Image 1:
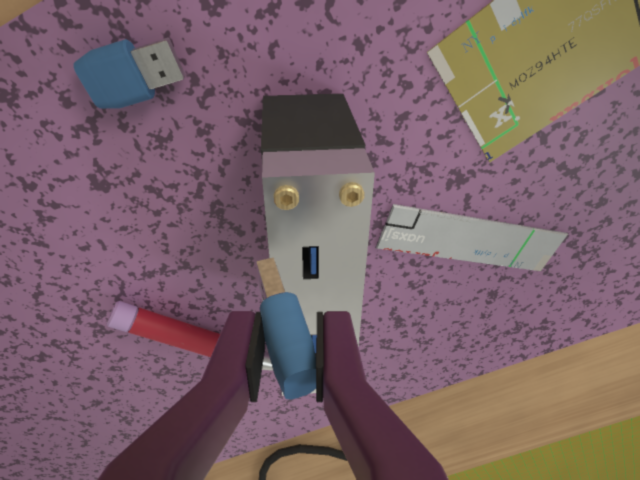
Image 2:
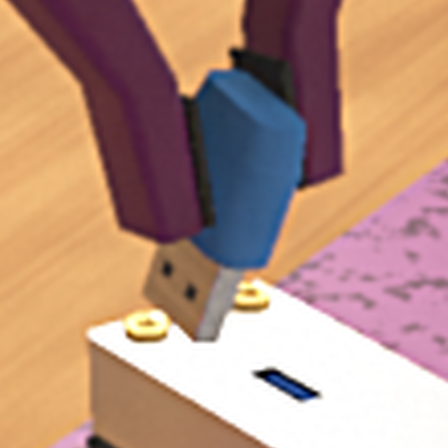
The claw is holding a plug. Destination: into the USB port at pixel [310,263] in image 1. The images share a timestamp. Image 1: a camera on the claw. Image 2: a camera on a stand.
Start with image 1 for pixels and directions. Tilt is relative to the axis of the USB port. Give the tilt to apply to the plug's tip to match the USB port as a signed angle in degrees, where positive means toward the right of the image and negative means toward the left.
+13°
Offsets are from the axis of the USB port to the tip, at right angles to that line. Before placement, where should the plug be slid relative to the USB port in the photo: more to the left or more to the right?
It should be slid more to the right.
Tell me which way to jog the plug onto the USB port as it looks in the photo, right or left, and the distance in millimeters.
Right, 12.0 millimeters
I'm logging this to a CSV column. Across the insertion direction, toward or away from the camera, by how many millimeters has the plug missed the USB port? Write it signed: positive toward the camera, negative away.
6.0
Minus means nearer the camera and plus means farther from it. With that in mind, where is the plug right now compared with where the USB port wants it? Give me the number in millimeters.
-6.0 mm
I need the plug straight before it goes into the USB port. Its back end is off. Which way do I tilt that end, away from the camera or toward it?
Toward the camera.
